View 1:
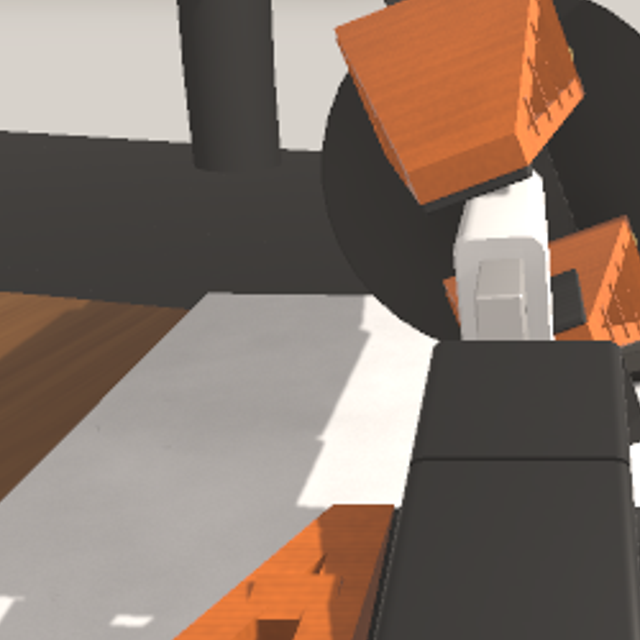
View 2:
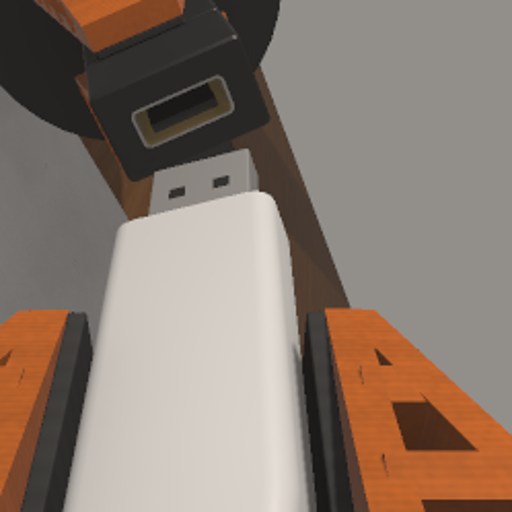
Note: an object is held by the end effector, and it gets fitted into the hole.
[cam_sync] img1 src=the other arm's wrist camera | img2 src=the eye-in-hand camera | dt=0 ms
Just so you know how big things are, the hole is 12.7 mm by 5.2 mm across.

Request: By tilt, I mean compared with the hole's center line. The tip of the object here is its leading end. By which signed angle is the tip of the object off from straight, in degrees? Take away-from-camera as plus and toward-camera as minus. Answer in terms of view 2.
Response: -3°
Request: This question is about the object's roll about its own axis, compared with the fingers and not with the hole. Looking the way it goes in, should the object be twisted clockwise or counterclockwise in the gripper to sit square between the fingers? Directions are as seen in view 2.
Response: It should be twisted clockwise in the gripper.
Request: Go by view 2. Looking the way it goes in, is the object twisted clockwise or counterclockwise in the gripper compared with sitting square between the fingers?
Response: It's twisted counterclockwise in the gripper.
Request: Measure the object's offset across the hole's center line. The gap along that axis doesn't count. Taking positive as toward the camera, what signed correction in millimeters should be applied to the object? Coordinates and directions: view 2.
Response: +2.9 mm
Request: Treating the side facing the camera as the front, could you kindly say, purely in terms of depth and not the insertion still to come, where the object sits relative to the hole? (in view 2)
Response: Behind it
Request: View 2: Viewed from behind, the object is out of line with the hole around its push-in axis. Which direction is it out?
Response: Clockwise
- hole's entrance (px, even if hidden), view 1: [529, 445]
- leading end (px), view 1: [503, 356]
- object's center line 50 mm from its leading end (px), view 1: [510, 224]
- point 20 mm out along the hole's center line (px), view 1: [535, 309]
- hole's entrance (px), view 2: [183, 112]
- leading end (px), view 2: [206, 173]
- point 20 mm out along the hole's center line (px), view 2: [212, 182]
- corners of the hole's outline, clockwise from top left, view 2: [132, 115], [219, 76], [233, 109], [148, 146]
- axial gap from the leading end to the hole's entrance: 12.6 mm
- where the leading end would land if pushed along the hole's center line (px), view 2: [188, 130]
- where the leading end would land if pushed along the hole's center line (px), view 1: [494, 448]
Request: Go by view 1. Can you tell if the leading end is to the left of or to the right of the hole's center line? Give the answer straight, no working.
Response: left
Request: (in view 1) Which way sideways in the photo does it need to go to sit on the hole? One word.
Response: right
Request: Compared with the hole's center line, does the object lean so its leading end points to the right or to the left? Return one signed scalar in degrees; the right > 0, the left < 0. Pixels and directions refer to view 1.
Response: 1
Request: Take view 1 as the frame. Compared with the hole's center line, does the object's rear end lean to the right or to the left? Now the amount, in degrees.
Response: left, 1°
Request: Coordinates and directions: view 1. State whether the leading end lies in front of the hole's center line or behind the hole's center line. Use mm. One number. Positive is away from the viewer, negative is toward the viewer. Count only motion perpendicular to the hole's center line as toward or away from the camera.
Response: 0.6
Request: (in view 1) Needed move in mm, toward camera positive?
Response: 0.6 mm
